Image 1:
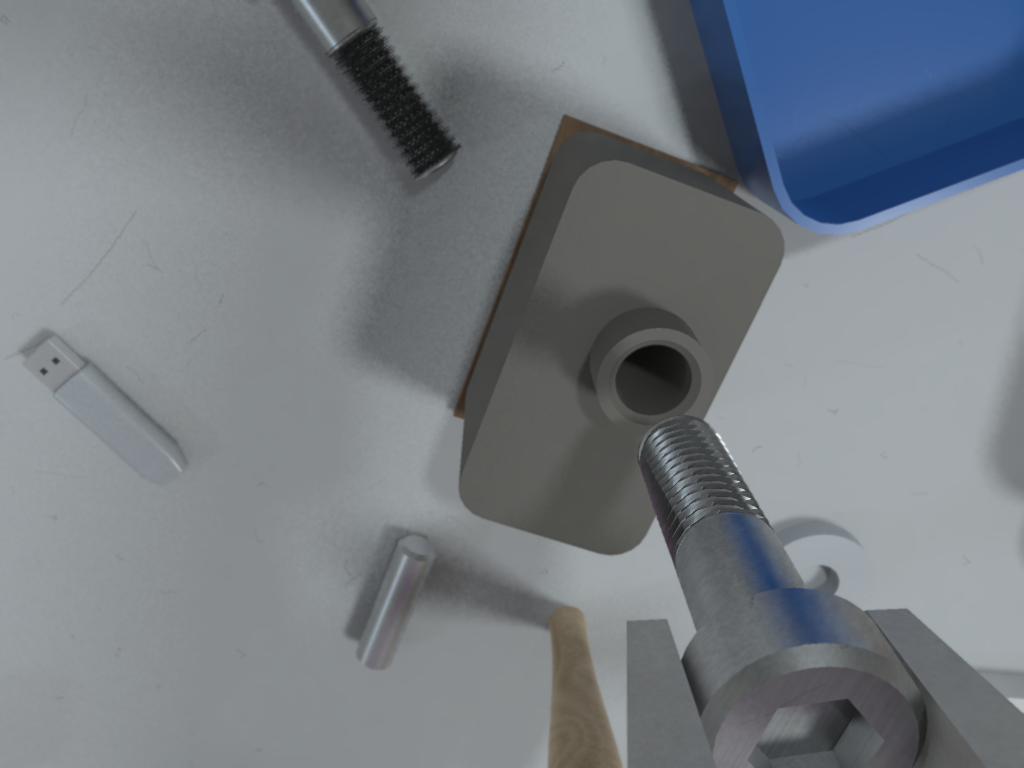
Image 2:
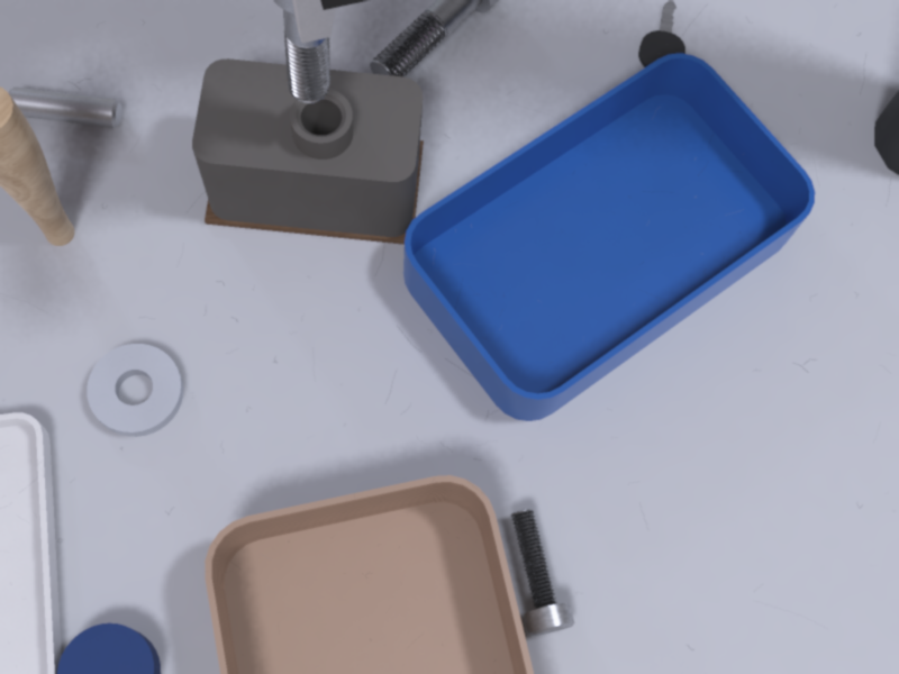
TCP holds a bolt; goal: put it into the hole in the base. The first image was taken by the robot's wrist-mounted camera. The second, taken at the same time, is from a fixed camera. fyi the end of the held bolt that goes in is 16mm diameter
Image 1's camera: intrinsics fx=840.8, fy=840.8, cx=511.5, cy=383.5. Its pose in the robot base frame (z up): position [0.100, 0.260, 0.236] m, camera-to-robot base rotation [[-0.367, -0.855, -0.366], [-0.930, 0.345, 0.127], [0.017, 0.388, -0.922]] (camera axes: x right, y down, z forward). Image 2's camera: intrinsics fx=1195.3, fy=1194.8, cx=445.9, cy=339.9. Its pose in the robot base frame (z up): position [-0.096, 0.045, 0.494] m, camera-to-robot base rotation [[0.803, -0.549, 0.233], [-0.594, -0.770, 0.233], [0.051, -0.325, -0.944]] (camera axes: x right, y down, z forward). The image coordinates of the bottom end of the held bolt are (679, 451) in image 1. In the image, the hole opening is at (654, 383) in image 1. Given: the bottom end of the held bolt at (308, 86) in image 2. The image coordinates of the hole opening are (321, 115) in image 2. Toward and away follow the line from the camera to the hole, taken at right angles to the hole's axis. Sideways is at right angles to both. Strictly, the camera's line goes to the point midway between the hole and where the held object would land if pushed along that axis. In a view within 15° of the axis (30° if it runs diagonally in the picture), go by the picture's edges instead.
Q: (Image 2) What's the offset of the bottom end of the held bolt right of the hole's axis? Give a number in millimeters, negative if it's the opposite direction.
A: -4

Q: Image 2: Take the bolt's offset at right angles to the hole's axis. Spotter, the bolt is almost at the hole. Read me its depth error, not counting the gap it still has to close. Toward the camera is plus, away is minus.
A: +1 mm

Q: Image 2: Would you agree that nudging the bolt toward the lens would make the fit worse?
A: Yes

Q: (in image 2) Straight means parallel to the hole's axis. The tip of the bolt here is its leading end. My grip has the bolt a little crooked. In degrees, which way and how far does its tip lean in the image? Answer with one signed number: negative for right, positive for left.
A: 2°

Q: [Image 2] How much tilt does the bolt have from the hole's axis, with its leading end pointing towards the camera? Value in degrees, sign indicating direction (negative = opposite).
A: 1

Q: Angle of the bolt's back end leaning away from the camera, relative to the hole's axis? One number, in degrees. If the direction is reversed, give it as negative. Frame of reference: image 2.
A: 1

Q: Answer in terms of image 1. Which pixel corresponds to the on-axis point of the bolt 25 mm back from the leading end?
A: (709, 518)

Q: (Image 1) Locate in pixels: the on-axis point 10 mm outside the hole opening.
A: (663, 402)

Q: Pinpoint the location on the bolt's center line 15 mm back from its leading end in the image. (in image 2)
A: (308, 63)

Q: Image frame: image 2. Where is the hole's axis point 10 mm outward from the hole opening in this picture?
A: (319, 102)

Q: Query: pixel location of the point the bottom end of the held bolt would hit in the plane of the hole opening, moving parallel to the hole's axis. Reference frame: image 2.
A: (312, 118)

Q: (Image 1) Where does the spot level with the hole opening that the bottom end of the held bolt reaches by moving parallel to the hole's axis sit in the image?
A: (656, 399)
